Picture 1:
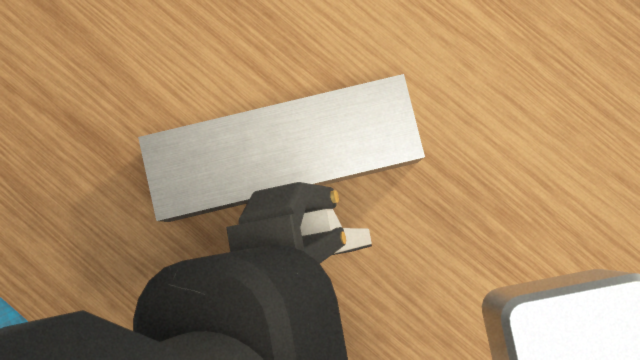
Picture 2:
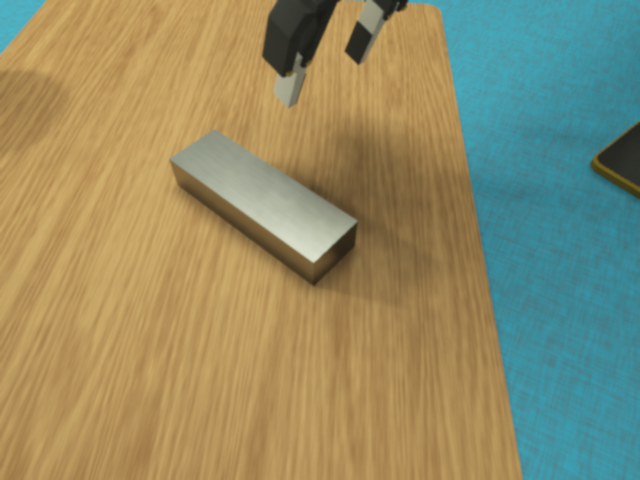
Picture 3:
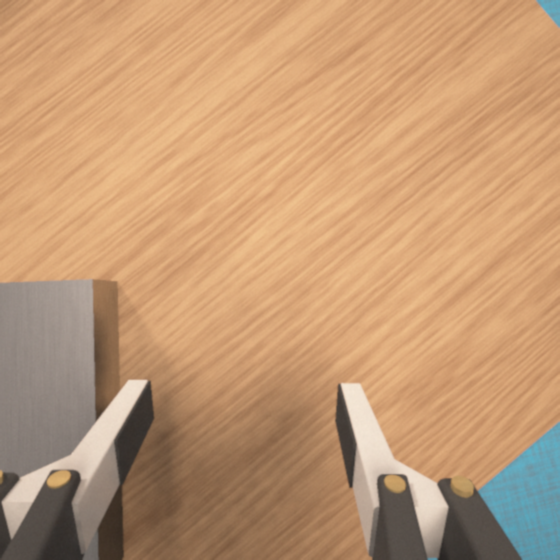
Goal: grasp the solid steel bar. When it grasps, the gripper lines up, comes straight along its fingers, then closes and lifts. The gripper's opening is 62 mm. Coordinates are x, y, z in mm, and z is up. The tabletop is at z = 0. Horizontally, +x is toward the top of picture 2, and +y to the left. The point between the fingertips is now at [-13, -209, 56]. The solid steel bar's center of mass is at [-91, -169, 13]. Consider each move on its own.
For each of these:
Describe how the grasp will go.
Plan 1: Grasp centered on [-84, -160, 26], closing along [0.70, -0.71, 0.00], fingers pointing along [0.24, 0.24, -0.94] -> It's held firmly, and lifts cleanly.
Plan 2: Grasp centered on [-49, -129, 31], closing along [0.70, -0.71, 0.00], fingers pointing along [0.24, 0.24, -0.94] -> The fingers miss it, and close on air.
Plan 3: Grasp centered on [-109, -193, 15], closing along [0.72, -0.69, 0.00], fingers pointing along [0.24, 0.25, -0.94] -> It swings in the fingers, since they grip too far from its center of mass.
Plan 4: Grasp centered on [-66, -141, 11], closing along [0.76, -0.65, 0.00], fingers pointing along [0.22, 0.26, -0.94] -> It swings in the fingers, since they grip too far from its center of mass.
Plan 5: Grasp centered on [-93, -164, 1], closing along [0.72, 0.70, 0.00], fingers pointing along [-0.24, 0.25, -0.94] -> A finger hits the solid steel bar on the way in.
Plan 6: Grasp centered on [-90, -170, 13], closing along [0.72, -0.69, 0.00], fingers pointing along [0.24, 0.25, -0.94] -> It's held firmly, and lifts cleanly.
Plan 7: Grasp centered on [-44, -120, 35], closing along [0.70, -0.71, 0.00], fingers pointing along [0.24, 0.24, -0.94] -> The fingers miss it, and close on air.
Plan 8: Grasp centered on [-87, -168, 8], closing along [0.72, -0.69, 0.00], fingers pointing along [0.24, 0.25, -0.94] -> It's held firmly, and lifts cleanly.
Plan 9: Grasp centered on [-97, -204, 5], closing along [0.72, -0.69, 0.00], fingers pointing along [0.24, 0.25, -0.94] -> A finger hits the solid steel bar on the way in.
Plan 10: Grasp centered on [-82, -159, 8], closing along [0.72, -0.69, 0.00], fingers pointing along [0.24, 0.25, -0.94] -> It's held firmly, and lifts cleanly.
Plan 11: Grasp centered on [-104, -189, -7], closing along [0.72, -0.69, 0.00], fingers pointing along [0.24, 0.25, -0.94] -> A finger hits the table on the way in.
